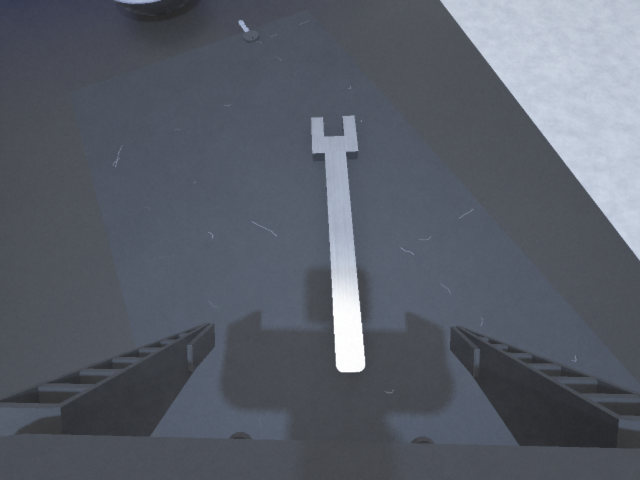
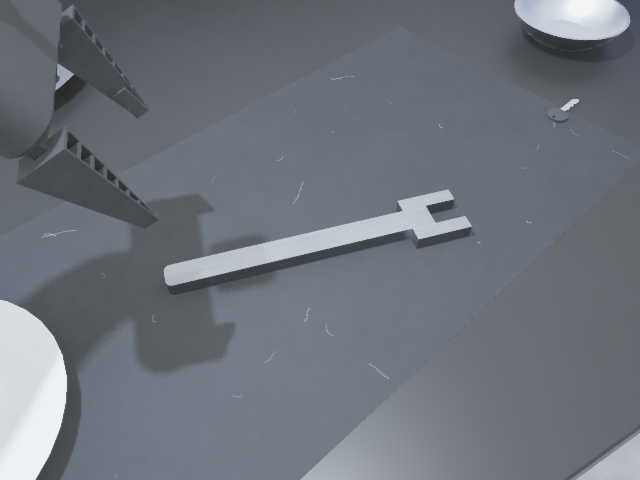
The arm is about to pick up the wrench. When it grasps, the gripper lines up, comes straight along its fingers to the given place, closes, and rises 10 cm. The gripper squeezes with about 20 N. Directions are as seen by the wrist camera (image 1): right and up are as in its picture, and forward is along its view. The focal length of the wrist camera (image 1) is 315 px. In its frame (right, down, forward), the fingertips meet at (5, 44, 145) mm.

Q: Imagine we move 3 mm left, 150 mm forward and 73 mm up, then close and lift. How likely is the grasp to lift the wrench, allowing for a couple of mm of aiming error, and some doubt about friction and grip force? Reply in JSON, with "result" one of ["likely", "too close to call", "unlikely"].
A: {"result": "likely"}

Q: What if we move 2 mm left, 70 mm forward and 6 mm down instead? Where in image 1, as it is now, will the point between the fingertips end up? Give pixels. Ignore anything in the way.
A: (324, 313)

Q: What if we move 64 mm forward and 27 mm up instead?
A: (327, 266)

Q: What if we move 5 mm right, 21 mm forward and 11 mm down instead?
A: (339, 345)

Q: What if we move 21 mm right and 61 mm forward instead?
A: (360, 307)

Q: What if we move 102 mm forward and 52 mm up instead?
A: (326, 230)

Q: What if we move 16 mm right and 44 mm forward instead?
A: (355, 314)

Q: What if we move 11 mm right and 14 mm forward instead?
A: (352, 327)
